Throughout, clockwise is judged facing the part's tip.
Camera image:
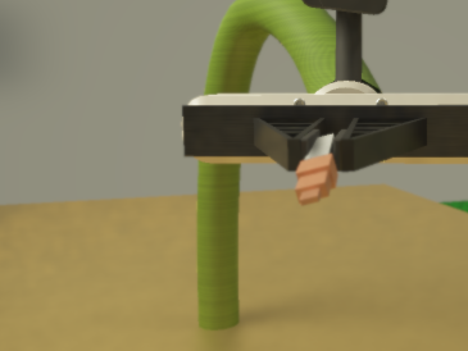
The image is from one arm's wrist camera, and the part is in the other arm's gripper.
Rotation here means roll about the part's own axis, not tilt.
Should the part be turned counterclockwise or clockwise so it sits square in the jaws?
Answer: clockwise

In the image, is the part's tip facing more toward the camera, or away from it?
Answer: toward

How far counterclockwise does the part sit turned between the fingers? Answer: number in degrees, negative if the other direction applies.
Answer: 14.6
